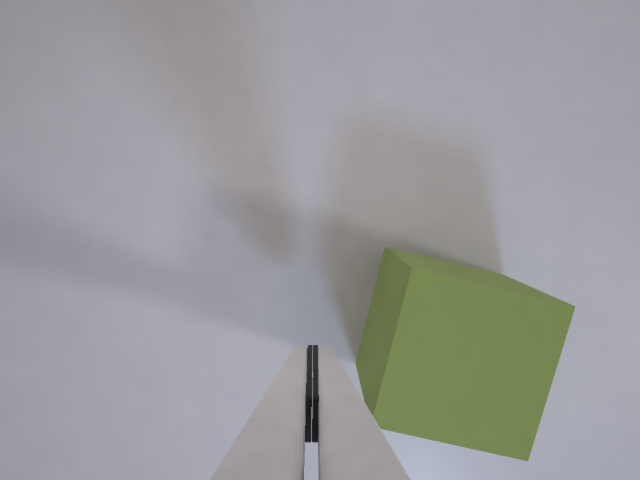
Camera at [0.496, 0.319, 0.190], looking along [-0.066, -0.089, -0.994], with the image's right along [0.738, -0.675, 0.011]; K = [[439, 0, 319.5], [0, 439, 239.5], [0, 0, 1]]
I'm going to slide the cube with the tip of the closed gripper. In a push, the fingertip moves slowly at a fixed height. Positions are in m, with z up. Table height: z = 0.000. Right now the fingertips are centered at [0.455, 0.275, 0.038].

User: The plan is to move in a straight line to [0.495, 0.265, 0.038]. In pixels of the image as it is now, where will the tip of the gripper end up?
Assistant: [416, 307]

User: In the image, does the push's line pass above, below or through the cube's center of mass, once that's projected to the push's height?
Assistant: Above it

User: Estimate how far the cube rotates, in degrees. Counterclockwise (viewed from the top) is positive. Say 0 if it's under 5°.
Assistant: -20
